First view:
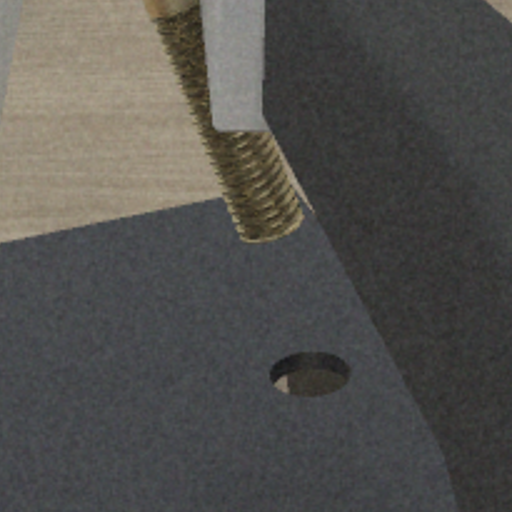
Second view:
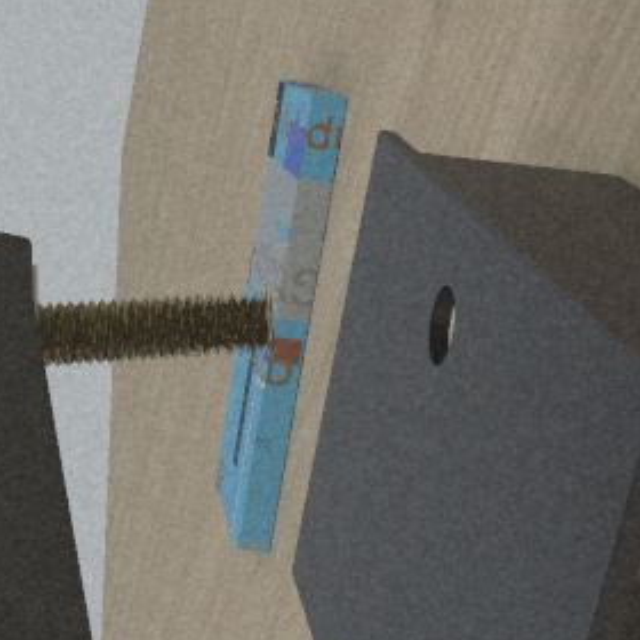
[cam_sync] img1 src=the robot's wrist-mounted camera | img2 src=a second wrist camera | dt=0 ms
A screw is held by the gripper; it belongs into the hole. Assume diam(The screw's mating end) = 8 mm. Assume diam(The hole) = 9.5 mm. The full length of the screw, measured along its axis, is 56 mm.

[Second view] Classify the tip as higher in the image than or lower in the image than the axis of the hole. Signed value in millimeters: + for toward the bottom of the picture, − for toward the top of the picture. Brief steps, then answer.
Tip at [272, 321], hole at [441, 325]
Gap along the axis ≈ 19.1 mm
Pushed straight in, it lands at [435, 340]
Its miss has a component of 15.1 px toward the bottom of the picture
Scale that way ≈ 8.6 px/mm
Offset = 15.1 / 8.6 = 1.8 mm
Final answer: 1.8
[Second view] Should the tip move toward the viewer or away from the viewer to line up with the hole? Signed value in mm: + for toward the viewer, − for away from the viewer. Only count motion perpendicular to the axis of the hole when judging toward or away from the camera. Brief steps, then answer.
The second view: tip at [272, 321], hole at [441, 325]
The first view: tip at [272, 227], hole at [310, 373]
Let g be the gap along the axis, d the offset away from the second view's camera, and s the offset downward in the second view
s ≈ 1.8 mm
In the second view it looks 18.8 mm out along the axis: 0.96 g + 0.29 d = 18.8
In the first view it looks -2.4 mm across the axis (right is positive): -0.53 d - 0.85 s = -2.4
Solving: g = 19.1 mm, d = 1.6 mm
Final answer: 1.6
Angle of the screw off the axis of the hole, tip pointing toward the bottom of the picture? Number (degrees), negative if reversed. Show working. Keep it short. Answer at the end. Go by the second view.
Tip at [272, 321]
20 mm back along its center line: [103, 331]
If it were straight, that would be at [103, 302]
The difference has a component of 29.7 px toward the bottom of the picture
At about 8.46 px/mm, that's 29.7 / 8.46 = 3.5 mm
Its tail end leans asin(3.5 / 20) = 10° that way, so its tip points toward the top of the picture
Final answer: -10
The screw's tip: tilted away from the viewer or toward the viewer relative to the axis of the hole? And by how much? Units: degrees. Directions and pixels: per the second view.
11 degrees toward
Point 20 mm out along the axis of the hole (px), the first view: [292, 221]
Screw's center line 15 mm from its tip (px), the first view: [225, 112]
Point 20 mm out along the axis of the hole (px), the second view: [270, 306]
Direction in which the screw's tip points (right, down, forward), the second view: [0.98, -0.05, -0.19]
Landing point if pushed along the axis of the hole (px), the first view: [289, 372]
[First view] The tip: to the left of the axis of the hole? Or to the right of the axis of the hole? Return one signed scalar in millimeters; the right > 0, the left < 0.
-2.4
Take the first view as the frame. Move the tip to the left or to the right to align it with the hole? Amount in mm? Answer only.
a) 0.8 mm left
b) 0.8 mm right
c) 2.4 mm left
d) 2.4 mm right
d
